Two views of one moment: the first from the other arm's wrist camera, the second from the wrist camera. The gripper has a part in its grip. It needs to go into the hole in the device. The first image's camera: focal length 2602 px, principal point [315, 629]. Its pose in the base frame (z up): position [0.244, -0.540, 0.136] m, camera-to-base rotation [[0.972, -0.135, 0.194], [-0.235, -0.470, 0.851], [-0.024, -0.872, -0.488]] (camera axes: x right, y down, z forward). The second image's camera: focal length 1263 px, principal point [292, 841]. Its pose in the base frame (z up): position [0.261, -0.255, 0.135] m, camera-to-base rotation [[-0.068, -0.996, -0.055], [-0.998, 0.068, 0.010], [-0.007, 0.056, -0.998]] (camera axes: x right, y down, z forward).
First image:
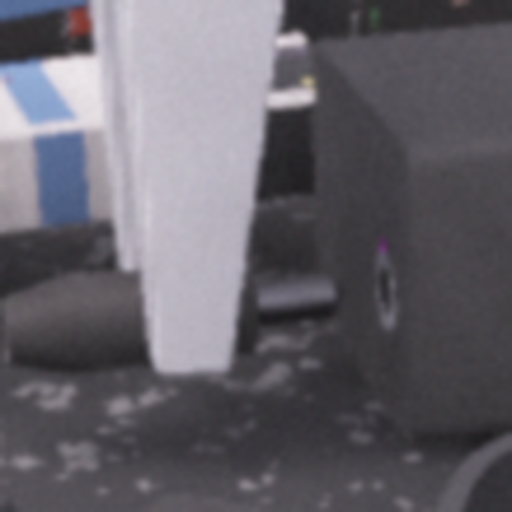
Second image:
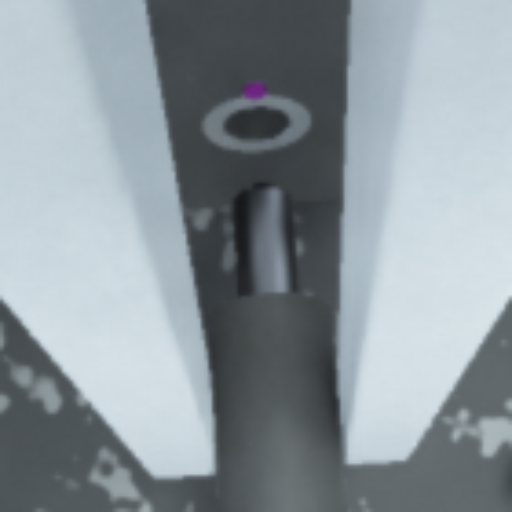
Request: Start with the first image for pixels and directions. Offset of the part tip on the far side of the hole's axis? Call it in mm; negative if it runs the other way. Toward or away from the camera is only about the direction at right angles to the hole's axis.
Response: 0.0
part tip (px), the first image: [337, 295]
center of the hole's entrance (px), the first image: [385, 291]
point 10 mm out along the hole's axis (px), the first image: [305, 300]
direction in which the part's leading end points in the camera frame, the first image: [0.97, -0.14, 0.19]
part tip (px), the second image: [261, 192]
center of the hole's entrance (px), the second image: [256, 124]
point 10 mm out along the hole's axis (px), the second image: [264, 237]
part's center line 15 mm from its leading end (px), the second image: [273, 361]
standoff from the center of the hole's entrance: 6.1 mm
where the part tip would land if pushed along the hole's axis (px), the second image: [256, 123]
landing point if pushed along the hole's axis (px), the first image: [385, 289]
